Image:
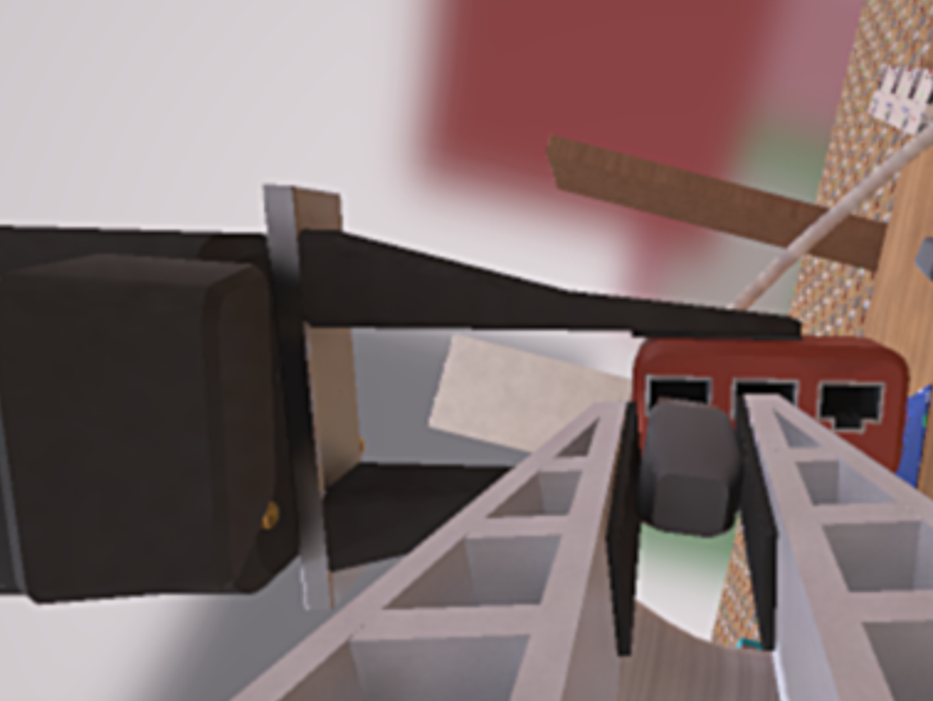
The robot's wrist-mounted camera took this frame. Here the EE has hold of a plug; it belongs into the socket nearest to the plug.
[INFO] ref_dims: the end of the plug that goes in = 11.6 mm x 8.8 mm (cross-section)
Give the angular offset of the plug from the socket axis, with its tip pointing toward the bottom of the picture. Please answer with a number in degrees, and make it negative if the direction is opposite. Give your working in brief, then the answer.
Tip at (686, 417)
30 mm back along its center line: (688, 468)
If it were straight, that would be at (688, 468)
The difference has a component of 0.1 px toward the top of the picture
At about 6.33 px/mm, that's 0.1 / 6.33 = 0.0 mm
Its tail end leans asin(0.0 / 30) = 0° that way
So: 0

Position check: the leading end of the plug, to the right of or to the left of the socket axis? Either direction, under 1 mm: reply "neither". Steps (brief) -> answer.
Tip at (686, 417), socket at (678, 396)
Gap along the axis ≈ 8.8 mm
Pushed straight in, it lands at (685, 407)
Its miss has a component of 6.9 px to the right
Scale that way ≈ 4.85 px/mm
Offset = 6.9 / 4.85 = 1.4 mm
So: Right

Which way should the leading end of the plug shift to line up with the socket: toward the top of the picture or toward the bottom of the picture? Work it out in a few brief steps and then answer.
Tip at (686, 417), socket at (678, 396)
Gap along the axis ≈ 8.8 mm
Pushed straight in, it lands at (685, 407)
Its miss has a component of 10.3 px toward the bottom of the picture
Scale that way ≈ 4.72 px/mm
Offset = 10.3 / 4.72 = 2.2 mm
So: Up
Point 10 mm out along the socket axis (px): (678, 408)
